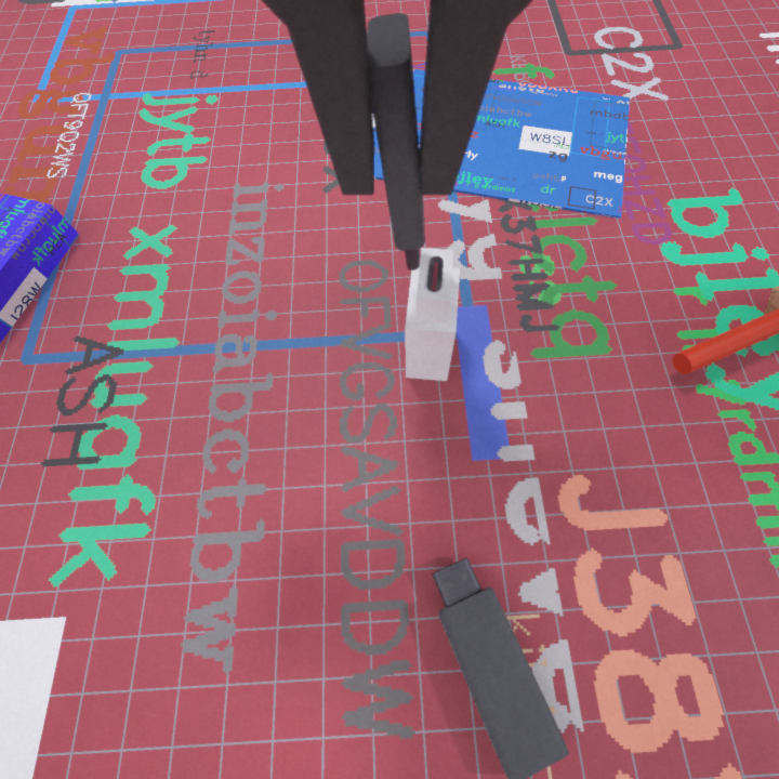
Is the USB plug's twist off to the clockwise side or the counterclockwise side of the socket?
counterclockwise

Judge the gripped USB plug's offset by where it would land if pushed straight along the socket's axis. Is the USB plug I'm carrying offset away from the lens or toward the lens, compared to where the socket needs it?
It's offset away from the lens.

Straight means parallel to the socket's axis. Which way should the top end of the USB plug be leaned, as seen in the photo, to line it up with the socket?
Right

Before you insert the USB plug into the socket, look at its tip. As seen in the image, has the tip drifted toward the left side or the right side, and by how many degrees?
The right side, 6 degrees

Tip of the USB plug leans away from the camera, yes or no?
No

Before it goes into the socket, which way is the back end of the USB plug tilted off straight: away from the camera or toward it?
The back end is tilted 4° away from the camera.

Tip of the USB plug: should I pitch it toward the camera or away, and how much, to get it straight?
Away, 4°

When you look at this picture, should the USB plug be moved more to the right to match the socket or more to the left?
right
